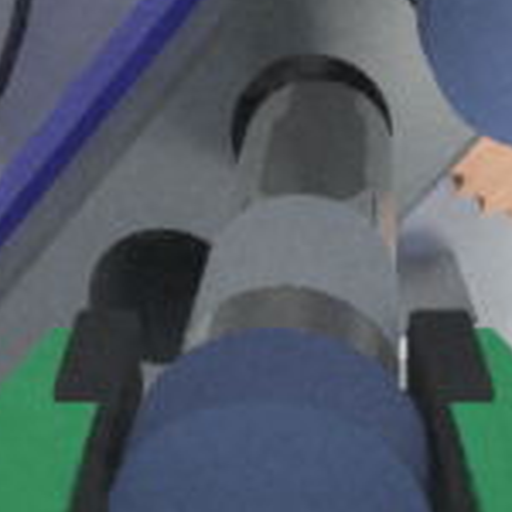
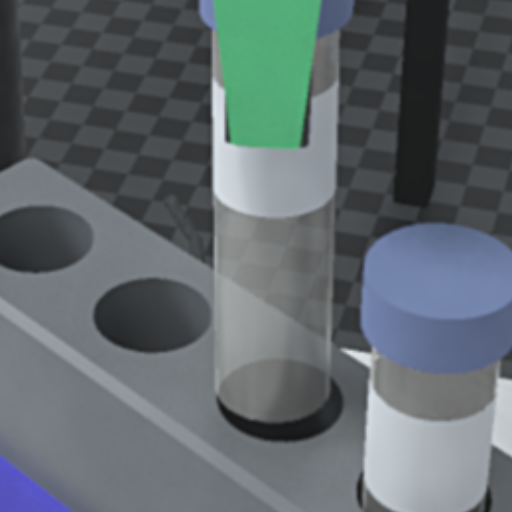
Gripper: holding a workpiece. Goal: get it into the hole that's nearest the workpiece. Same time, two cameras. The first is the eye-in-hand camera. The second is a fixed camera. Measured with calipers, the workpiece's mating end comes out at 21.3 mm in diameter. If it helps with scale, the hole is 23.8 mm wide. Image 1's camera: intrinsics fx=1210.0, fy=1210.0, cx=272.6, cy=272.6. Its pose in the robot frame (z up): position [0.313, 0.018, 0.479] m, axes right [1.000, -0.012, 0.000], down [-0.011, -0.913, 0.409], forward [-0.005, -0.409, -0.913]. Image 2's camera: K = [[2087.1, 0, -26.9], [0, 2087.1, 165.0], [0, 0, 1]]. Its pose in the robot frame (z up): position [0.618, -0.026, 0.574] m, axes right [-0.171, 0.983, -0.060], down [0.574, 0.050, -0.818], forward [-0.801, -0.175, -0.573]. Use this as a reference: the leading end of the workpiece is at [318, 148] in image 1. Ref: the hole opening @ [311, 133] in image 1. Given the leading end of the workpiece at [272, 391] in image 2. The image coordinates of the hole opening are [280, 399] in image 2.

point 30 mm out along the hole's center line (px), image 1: [318, 206]
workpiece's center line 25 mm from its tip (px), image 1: [309, 214]
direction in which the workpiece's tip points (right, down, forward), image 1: [0.08, -0.42, 0.90]
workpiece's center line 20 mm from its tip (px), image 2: [273, 303]
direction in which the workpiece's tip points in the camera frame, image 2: [0.07, 0.86, 0.51]
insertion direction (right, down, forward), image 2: [0.06, 0.82, 0.57]
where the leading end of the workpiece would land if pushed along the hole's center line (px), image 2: [272, 402]
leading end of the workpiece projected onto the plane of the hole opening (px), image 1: [317, 142]
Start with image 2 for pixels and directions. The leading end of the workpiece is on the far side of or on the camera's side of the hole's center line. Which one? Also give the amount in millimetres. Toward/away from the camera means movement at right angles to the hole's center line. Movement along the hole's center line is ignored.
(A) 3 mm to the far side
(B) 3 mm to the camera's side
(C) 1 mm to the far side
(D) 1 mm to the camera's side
D
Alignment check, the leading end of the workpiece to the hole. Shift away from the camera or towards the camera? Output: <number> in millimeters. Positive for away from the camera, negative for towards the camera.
1
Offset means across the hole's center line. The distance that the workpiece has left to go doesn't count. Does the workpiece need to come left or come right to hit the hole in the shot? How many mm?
Right, 1 mm
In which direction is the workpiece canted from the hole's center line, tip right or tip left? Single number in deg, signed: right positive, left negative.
1
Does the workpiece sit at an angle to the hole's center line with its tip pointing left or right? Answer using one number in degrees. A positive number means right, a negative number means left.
1
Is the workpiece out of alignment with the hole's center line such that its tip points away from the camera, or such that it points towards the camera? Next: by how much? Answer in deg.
4° towards
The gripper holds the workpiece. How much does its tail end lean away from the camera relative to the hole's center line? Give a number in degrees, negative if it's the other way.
4
